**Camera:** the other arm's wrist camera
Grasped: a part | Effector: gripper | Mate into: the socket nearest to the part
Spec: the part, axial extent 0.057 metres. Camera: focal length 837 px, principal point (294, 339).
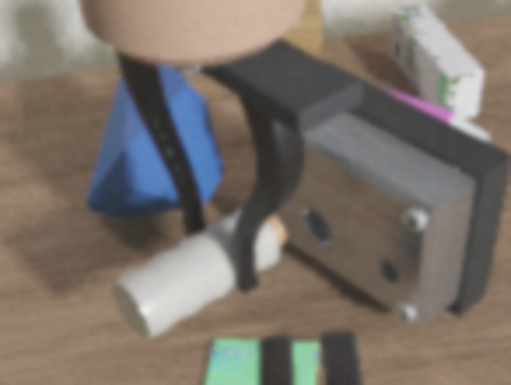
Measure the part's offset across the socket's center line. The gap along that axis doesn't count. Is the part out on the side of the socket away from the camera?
No
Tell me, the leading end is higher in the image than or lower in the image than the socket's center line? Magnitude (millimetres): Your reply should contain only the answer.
8.0 mm higher
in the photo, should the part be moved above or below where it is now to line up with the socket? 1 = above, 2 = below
2
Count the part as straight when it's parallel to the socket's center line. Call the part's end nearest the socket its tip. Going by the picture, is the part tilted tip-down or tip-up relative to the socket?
tip-down
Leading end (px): (273, 227)
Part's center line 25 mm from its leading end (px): (214, 262)
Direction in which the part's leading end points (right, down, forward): [0.75, -0.50, 0.44]
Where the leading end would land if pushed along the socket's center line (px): (314, 200)
